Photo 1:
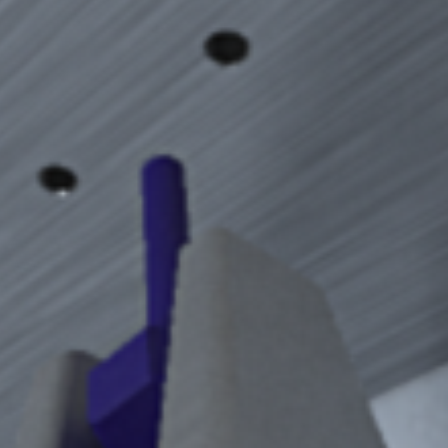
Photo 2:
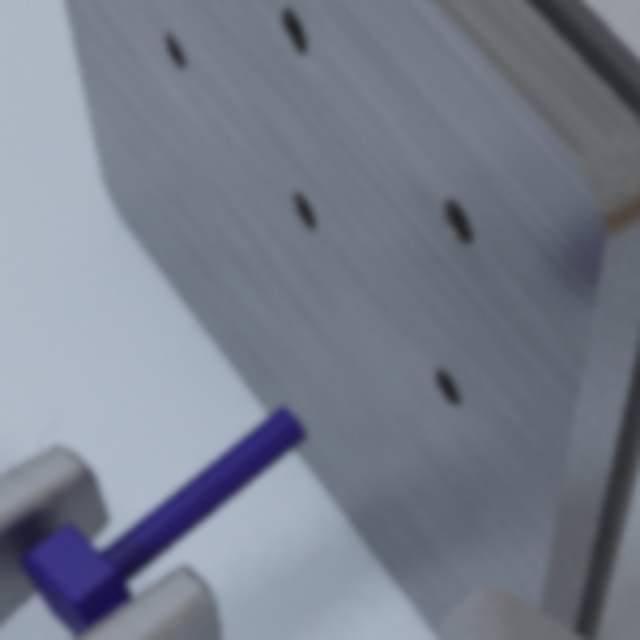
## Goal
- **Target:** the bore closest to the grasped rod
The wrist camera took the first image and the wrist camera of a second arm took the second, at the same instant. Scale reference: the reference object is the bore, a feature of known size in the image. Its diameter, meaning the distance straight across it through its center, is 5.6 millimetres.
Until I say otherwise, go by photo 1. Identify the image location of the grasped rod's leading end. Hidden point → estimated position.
(162, 172)
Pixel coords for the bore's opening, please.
(226, 49)
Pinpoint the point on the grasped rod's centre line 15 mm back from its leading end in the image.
(168, 264)
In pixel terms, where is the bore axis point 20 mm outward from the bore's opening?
(216, 169)
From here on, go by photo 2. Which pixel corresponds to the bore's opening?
(447, 388)
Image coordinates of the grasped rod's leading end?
(293, 422)
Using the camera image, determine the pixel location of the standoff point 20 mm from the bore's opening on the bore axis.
(317, 462)
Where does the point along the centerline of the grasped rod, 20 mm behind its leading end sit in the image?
(172, 520)
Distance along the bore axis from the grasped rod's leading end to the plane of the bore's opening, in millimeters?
20.8 mm
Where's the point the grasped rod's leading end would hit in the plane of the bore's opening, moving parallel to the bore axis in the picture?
(430, 345)
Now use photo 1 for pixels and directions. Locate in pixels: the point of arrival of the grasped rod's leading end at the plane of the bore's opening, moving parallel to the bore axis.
(177, 47)
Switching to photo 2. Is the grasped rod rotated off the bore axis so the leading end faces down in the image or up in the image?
Up
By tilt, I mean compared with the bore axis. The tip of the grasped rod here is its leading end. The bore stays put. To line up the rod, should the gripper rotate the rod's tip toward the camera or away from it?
Rotate the tip 3° toward the camera.
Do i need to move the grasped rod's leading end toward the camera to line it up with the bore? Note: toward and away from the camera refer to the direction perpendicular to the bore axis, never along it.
No
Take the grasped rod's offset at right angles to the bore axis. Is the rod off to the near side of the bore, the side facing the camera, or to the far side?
near
